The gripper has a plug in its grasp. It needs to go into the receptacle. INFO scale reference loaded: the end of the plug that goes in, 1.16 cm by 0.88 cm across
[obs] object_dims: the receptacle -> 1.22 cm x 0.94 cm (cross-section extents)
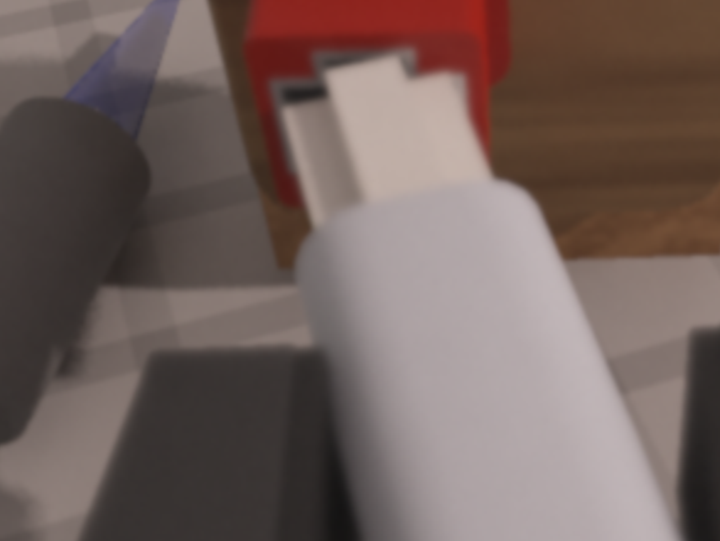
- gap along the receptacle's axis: 1.6 mm
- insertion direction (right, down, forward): [-0.04, -0.80, 0.59]
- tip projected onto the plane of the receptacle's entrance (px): [373, 111]
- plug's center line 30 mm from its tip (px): [484, 453]
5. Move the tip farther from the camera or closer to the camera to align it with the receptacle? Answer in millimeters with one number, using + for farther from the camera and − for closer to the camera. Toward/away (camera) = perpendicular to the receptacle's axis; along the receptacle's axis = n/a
1.3
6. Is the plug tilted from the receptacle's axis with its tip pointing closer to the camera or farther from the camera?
farther
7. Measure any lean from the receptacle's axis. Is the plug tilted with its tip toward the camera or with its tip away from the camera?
It's tilted 3° with its tip away from the camera.
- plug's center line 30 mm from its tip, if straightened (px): [350, 473]
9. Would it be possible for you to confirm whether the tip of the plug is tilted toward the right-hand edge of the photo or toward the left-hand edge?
It is tilted toward the left-hand edge.
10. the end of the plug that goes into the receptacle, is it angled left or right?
left
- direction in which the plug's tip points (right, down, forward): [-0.30, -0.77, 0.57]
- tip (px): [372, 125]
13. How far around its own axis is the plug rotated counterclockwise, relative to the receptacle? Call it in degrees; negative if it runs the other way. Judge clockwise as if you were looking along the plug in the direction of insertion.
1
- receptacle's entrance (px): [373, 125]
